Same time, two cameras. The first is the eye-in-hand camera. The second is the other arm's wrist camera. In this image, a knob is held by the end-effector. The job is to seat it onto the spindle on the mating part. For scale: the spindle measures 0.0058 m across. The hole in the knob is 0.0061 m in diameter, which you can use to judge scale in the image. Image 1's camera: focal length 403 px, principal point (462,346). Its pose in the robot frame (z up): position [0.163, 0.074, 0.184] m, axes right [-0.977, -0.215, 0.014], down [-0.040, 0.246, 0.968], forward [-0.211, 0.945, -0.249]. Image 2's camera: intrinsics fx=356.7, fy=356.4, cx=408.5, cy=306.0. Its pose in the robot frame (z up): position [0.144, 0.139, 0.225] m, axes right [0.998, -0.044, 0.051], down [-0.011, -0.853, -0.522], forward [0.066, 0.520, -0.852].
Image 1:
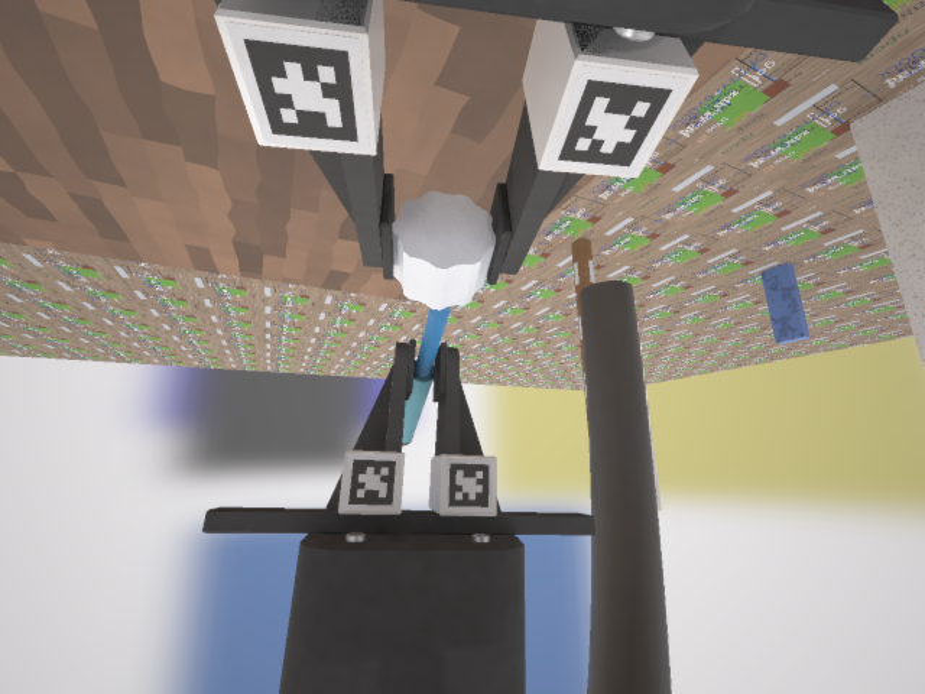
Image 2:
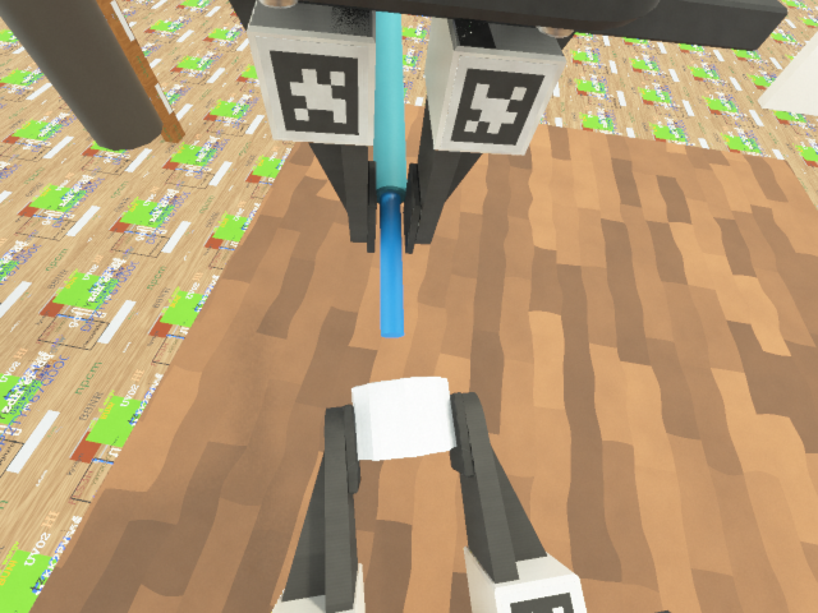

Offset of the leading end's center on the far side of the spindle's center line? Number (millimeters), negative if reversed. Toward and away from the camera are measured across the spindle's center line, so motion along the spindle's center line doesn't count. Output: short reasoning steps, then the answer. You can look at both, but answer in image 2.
Image 2: leading end at (399,383), spindle at (392,335)
Image 1: leading end at (439,272), spindle at (439,310)
Let g be the gap along the axis, d the offset away from image 2's camera, and s the offset to the right in image 2
s ≈ 1.5 mm
In image 2 it looks 11.9 mm out along the axis: 0.98 g + 0.22 d = 11.9
In image 1 it looks 9.3 mm out along the axis: 0.57 g + 0.78 d - 0.24 s = 9.3
Solving: g = 11.2 mm, d = 4.2 mm
Answer: 4.2
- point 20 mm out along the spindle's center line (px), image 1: (453,263)
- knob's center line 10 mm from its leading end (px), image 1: (443,245)
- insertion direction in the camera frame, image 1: [-0.20, 0.47, 0.86]
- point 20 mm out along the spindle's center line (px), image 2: (393,420)
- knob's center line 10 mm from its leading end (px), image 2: (403,426)
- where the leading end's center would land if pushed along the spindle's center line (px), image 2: (398,338)
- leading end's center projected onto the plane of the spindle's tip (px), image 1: (433,297)
